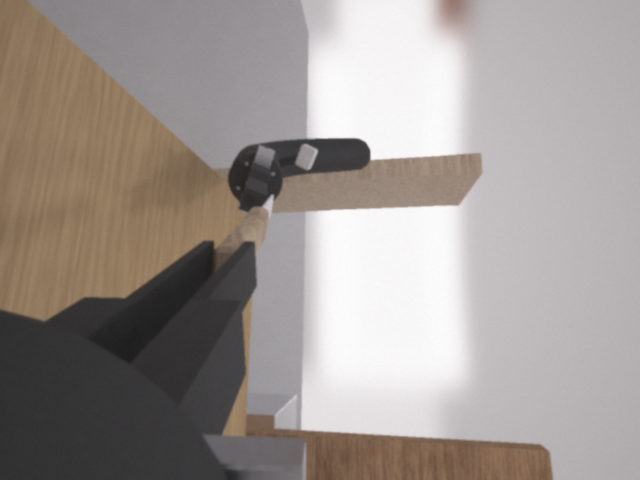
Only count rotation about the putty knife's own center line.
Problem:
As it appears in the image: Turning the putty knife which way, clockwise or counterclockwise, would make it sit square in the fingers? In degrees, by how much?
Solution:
counterclockwise, 9.8°
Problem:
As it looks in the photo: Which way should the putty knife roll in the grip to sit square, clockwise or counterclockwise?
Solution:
counterclockwise
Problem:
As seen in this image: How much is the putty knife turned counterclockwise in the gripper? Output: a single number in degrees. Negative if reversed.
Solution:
-9.8
